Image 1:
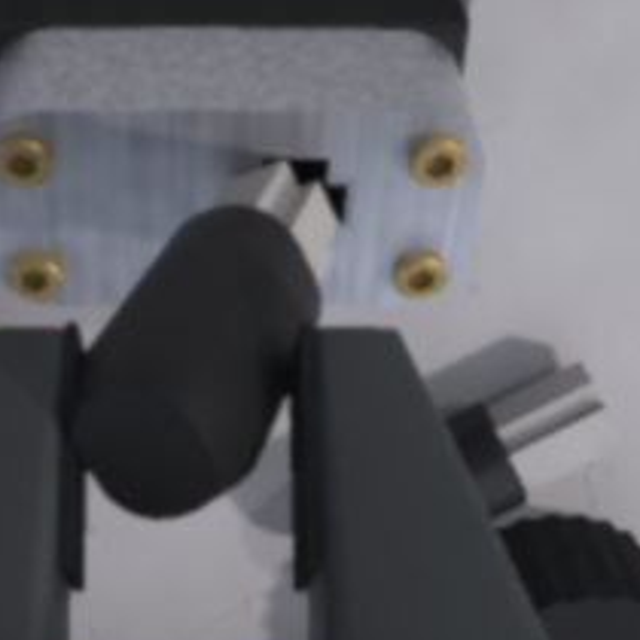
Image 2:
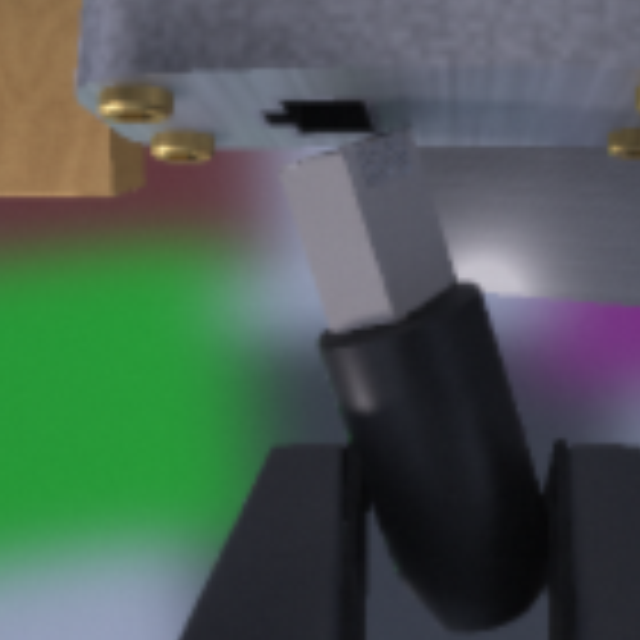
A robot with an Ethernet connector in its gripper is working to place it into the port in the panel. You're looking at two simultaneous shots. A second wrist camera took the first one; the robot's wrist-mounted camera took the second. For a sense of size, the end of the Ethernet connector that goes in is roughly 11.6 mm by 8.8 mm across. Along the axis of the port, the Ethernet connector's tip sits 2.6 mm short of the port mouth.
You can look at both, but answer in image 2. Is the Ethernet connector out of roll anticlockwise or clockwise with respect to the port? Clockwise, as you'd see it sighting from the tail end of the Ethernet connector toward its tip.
Anticlockwise
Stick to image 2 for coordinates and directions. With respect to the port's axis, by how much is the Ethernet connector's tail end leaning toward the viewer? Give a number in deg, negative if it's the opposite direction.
-14
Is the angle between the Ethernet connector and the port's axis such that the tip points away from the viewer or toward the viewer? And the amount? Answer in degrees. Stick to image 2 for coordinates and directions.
14° toward
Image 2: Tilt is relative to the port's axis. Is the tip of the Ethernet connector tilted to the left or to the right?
The tip is tilted to the left.
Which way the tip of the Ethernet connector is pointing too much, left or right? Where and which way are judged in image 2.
It points too much to the left.
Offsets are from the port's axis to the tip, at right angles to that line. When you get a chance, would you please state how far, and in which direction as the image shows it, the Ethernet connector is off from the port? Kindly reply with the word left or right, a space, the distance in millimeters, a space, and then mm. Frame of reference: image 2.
right 1.4 mm
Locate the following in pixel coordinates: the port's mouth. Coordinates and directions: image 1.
(293, 203)
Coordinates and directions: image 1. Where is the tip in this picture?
(280, 218)
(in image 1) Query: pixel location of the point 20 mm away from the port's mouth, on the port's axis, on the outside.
(306, 337)
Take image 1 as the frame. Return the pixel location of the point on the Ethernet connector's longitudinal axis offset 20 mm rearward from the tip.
(231, 305)
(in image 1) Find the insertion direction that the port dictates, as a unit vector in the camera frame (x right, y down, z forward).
[0.00, -0.65, 0.76]
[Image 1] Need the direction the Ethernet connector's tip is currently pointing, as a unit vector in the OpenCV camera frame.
[0.29, -0.40, 0.87]
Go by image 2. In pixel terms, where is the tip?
(345, 145)
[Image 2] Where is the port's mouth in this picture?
(329, 117)
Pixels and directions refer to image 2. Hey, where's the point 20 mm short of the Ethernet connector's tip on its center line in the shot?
(414, 361)
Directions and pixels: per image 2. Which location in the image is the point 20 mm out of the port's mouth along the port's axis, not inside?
(326, 348)
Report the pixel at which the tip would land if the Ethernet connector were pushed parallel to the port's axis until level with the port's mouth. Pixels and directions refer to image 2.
(346, 116)
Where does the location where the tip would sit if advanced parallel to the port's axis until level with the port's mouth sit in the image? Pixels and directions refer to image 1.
(279, 203)
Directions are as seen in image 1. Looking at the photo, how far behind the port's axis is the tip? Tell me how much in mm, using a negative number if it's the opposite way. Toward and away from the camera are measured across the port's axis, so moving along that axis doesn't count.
-0.2
